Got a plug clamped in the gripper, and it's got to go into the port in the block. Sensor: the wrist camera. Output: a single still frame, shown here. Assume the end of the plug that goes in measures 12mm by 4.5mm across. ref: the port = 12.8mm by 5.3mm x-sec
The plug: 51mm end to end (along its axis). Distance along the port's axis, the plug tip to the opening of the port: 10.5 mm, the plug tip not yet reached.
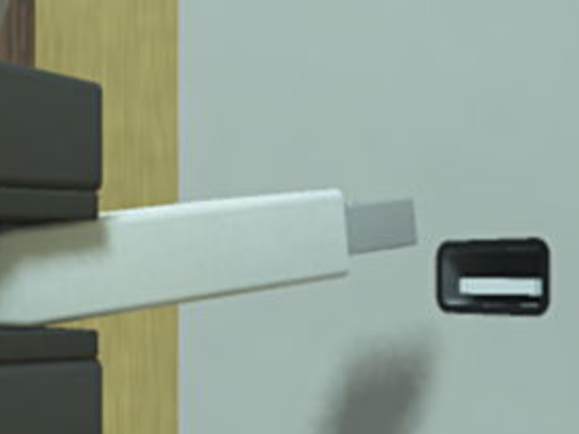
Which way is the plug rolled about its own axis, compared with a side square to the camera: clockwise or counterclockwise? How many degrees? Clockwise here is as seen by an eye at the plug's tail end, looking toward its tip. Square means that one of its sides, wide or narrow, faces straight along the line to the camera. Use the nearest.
clockwise, 4 deg

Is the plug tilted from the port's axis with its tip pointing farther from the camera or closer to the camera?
farther

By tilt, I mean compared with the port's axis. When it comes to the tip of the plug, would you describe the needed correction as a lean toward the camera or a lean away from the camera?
Toward

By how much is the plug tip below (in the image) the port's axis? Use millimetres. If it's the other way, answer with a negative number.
-5.0

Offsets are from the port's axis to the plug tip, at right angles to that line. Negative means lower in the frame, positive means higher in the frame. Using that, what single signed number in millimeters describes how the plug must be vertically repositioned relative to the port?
-5.0 mm

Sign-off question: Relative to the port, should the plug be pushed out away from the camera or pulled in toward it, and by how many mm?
In toward the camera, 4.7 mm

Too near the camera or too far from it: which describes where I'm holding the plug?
Too far from it.

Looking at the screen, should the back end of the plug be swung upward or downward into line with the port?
upward
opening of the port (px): (490, 277)
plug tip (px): (367, 223)
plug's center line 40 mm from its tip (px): (16, 271)
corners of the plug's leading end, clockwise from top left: (319, 203), (415, 196), (419, 245), (323, 248)
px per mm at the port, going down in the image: 10.5
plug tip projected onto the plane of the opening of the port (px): (455, 225)
